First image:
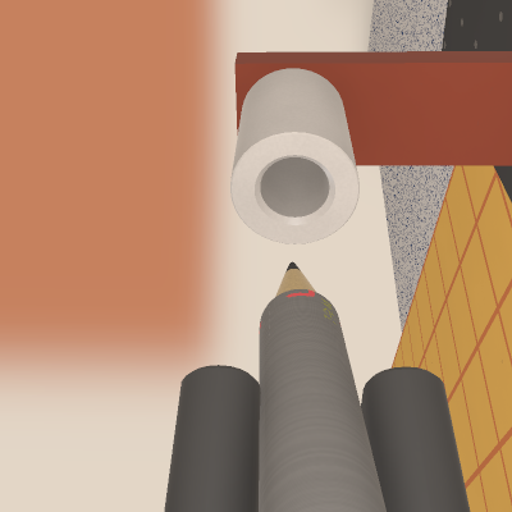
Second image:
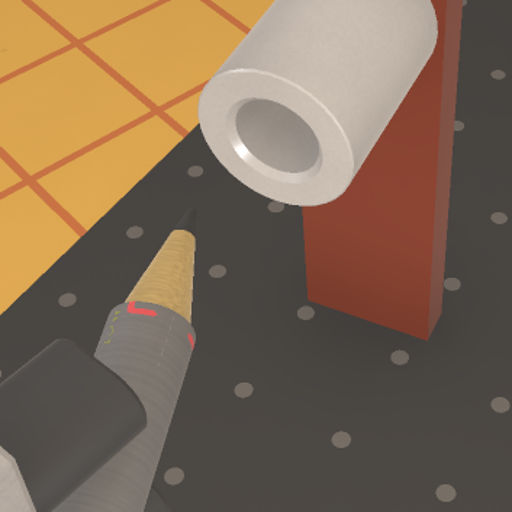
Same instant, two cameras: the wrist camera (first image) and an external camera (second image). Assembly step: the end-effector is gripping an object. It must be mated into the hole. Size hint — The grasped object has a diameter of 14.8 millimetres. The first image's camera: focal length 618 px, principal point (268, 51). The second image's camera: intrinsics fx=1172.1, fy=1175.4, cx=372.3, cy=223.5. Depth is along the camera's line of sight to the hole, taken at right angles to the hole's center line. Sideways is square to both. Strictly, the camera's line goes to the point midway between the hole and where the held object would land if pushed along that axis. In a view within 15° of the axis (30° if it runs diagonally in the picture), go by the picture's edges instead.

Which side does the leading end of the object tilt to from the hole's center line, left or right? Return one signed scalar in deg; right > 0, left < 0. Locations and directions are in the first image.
-3
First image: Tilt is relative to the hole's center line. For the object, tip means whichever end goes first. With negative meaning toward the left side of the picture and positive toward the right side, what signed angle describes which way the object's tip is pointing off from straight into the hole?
-3°
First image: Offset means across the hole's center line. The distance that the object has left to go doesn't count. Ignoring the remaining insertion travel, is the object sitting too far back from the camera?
Yes.
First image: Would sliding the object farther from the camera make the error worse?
Yes
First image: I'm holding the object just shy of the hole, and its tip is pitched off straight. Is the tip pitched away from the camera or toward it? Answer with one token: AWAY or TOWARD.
AWAY
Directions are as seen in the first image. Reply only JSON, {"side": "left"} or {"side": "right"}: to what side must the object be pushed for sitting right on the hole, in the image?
{"side": "right"}
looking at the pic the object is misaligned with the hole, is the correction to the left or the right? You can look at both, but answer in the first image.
to the right
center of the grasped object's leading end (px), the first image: (292, 265)
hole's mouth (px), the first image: (294, 190)
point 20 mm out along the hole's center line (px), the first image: (296, 239)
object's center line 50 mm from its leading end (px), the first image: (310, 413)
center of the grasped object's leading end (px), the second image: (192, 209)
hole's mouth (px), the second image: (273, 141)
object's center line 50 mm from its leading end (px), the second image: (110, 451)
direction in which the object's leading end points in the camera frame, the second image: [0.15, -0.75, 0.65]
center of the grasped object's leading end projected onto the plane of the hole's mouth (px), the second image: (251, 131)
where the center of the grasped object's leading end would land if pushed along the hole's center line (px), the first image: (291, 206)
